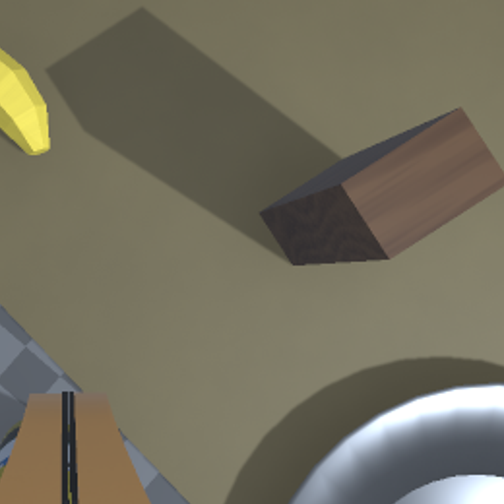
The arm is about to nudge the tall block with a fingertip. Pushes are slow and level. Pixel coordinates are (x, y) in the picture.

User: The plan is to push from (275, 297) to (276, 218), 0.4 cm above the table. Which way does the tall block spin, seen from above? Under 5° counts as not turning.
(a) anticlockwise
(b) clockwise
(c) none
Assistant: b
